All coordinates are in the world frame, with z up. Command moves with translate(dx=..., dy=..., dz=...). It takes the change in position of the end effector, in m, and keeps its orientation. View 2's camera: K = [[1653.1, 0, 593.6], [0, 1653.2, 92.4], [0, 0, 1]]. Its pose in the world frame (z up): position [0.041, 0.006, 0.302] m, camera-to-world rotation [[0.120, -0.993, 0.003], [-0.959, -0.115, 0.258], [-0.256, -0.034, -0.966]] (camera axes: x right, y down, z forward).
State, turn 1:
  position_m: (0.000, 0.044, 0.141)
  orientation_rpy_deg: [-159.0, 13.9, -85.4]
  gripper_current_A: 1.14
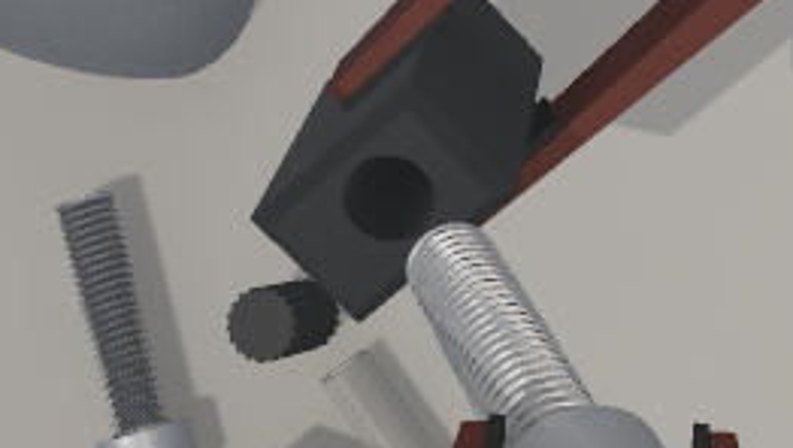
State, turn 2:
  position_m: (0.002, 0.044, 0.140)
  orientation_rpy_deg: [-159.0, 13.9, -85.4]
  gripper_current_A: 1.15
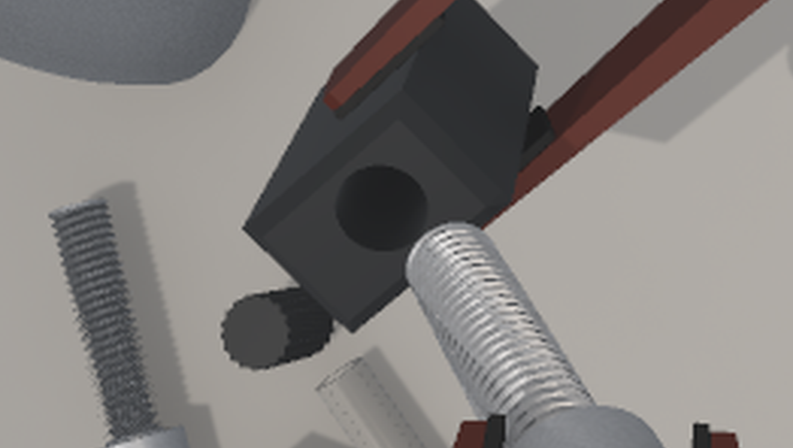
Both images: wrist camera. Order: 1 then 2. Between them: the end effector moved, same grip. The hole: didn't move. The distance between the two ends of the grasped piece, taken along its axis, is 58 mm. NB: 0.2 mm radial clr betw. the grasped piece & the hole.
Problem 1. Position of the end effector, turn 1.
(0.000, 0.044, 0.141)
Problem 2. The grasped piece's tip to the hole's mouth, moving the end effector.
translate(dx=0.005, dy=0.013, dz=-0.008)
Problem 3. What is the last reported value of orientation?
[-159.0, 13.9, -85.4]
